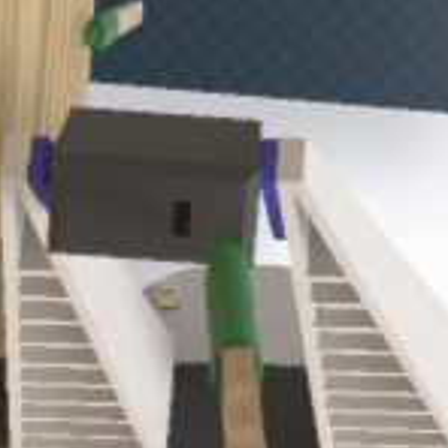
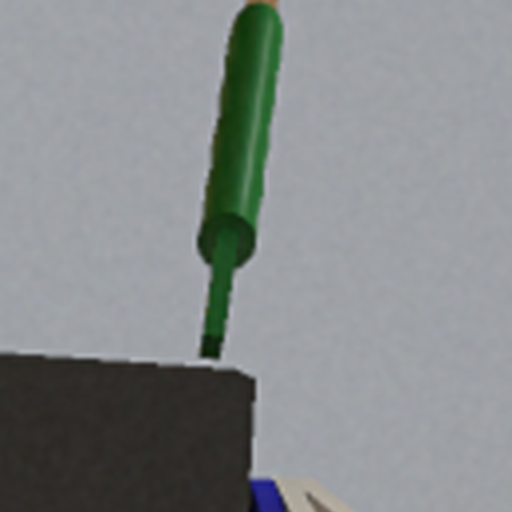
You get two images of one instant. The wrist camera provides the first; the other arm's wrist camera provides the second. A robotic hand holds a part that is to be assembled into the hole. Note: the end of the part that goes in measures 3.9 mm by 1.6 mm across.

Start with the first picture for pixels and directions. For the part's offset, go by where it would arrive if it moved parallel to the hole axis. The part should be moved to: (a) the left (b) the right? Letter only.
a
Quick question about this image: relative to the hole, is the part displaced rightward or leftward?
It's displaced rightward.
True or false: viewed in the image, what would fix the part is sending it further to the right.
False
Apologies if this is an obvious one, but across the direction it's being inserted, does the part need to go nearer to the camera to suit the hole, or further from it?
nearer
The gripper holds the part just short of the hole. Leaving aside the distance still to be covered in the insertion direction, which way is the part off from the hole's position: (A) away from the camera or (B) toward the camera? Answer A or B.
A
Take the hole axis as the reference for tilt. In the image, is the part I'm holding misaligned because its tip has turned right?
No
